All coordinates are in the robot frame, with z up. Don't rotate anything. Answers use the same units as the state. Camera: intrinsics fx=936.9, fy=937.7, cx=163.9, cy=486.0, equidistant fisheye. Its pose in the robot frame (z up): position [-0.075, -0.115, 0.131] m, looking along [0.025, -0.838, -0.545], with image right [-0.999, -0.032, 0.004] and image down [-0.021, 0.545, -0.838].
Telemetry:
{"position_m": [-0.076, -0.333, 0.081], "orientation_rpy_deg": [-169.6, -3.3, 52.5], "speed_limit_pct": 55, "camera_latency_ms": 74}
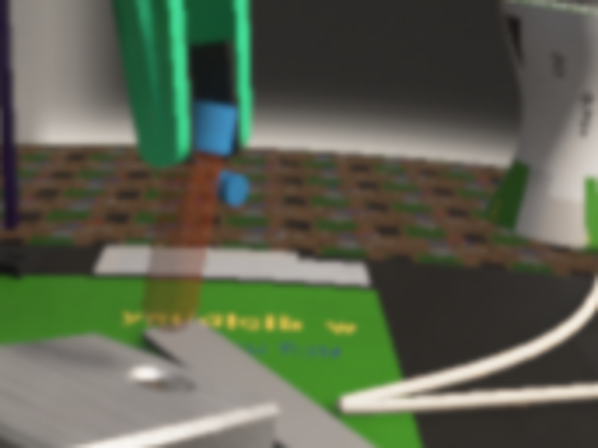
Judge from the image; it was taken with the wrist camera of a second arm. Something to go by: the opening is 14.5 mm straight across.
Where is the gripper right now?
[-0.076, -0.333, 0.081]

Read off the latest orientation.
[-169.6, -3.3, 52.5]
